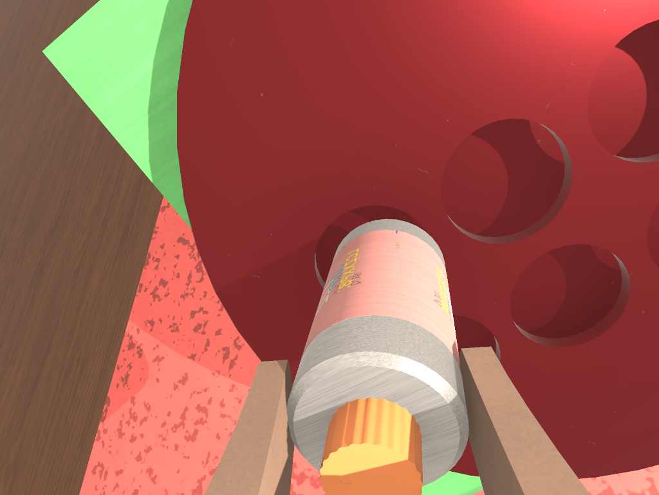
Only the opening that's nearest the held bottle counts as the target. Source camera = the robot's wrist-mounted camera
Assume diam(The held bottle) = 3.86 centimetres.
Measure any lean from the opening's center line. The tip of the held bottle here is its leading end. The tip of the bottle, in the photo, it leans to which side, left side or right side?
right
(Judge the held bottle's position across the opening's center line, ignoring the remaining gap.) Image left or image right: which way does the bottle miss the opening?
Image right
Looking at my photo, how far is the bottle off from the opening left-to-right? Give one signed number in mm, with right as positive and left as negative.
+4.6 mm
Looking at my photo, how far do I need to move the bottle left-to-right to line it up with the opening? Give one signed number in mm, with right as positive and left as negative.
-4.6 mm
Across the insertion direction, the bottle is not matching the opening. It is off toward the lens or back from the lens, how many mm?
Toward the lens, 1.0 mm.
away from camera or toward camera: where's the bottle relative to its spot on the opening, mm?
toward camera, 1.0 mm
